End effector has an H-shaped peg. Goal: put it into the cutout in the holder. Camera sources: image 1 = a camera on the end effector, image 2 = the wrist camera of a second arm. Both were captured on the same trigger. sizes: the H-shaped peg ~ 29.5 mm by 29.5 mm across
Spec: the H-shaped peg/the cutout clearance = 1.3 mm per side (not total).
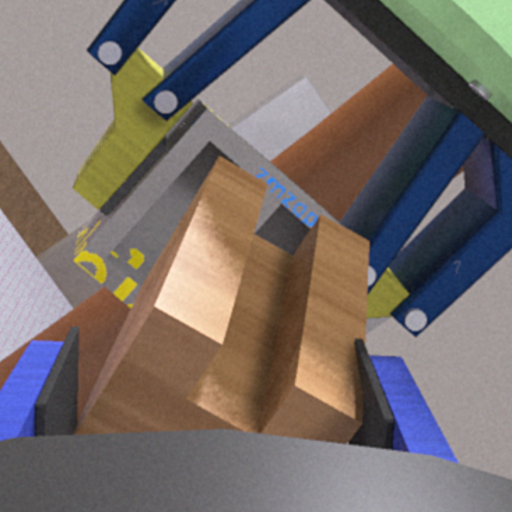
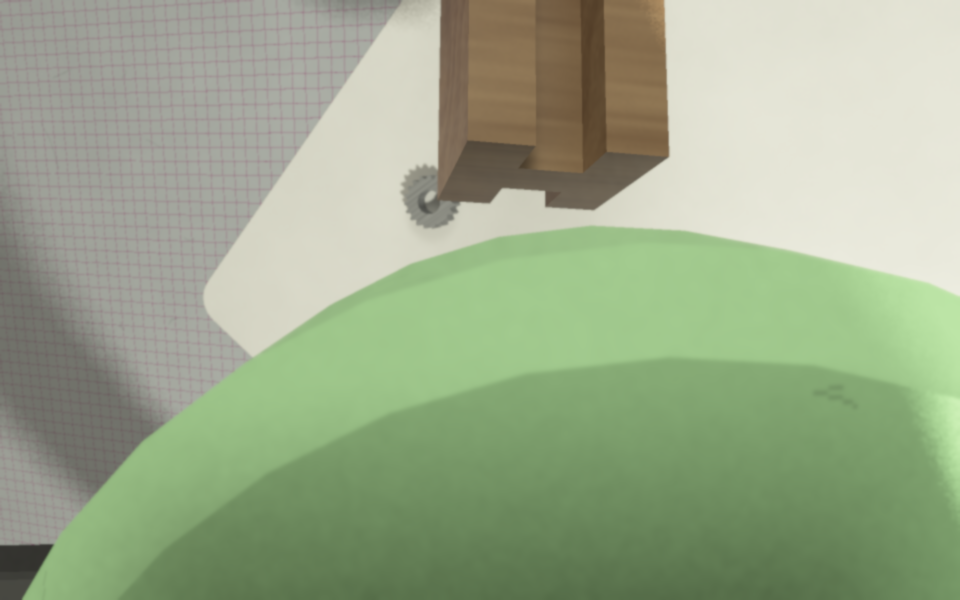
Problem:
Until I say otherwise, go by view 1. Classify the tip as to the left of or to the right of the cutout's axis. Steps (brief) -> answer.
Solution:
Tip at [252, 263], cutout at [216, 249]
Gap along the axis ≈ 30.4 mm
Pushed straight in, it lands at [232, 227]
Its miss has a component of 16.7 px right
Scale that way ≈ 4.82 px/mm
Offset = 16.7 / 4.82 = 3.5 mm
Final answer: right
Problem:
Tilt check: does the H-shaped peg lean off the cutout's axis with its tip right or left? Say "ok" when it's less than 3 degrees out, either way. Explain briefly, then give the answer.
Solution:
Tip at [252, 263]
30 mm back along its center line: [227, 357]
If it were straight, that would be at [280, 314]
The difference has a component of 51.3 px left
At about 6.75 px/mm, that's 51.3 / 6.75 = 7.6 mm
Its back end leans asin(7.6 / 30) = 15° that way, so its tip points right
Final answer: right
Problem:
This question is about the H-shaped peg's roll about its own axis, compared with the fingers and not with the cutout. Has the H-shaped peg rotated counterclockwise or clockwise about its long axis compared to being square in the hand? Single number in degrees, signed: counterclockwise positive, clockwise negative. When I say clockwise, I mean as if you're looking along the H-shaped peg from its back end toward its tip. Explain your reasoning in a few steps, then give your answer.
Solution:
Across its tip, its midline runs from [179, 222] to [325, 304]
Square in the fingers, that would run from [170, 254] to [336, 272]
So it's rolled about 26° clockwise
Final answer: -26
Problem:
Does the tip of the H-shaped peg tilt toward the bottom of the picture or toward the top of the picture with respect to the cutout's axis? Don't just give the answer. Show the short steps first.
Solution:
Tip at [252, 263]
30 mm back along its center line: [227, 357]
If it were straight, that would be at [280, 314]
The difference has a component of 45.7 px toward the bottom of the picture
At about 6.59 px/mm, that's 45.7 / 6.59 = 6.9 mm
Its back end leans asin(6.9 / 30) = 13° that way, so its tip points toward the top of the picture
Final answer: up
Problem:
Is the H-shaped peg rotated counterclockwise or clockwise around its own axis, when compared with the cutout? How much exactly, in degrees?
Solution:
13 degrees counterclockwise
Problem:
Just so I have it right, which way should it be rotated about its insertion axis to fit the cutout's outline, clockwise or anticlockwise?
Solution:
Clockwise
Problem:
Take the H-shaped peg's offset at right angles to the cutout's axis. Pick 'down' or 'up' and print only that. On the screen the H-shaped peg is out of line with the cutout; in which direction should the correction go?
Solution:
down
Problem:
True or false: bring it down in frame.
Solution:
True
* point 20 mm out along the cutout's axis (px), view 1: [226, 274]
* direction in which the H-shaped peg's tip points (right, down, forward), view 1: [0.16, -0.33, 0.93]
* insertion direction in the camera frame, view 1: [-0.09, -0.10, 0.99]
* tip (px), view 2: [541, 180]
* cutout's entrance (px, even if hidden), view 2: [539, 352]
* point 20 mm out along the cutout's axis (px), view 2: [537, 240]
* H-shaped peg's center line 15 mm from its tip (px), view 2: [540, 92]
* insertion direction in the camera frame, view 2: [0.04, 0.98, 0.21]
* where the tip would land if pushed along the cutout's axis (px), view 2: [544, 361]
